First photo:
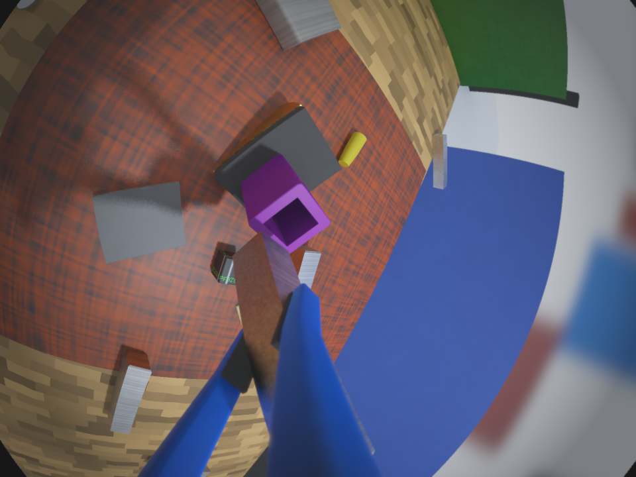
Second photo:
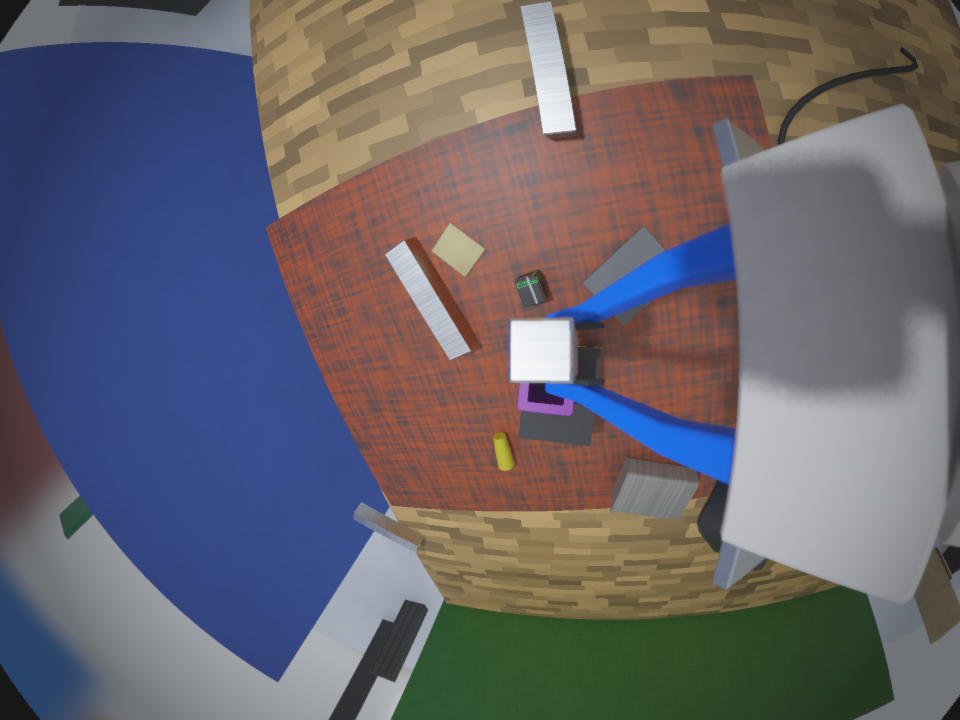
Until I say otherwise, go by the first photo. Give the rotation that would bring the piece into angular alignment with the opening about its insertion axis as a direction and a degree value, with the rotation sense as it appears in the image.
clockwise 5 deg

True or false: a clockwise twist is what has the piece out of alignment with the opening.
False

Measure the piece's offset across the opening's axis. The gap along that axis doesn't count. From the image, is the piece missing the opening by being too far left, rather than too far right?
Yes

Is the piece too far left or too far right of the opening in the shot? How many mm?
Left, 22 mm
